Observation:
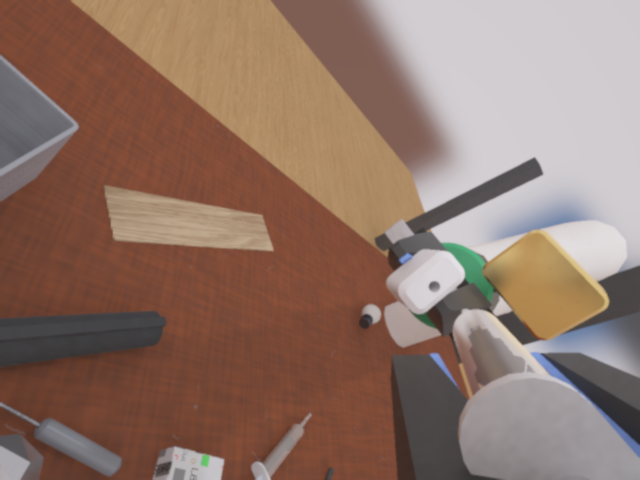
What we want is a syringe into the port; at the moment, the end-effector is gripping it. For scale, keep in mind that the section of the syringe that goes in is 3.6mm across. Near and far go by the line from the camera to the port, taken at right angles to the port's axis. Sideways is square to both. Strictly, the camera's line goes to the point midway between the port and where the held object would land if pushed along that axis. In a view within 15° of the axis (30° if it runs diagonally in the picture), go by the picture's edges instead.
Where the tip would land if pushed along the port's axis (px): [444, 302]
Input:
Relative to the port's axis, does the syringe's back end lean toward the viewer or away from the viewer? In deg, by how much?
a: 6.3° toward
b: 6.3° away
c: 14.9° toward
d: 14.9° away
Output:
c
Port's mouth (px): [434, 286]
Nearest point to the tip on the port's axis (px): [454, 294]
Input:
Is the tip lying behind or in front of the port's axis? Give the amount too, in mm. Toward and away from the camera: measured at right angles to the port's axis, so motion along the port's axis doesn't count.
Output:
6 mm behind
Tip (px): [465, 313]
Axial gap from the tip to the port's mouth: 19 mm
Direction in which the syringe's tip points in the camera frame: [0.27, 0.00, 0.96]
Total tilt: 16.3°
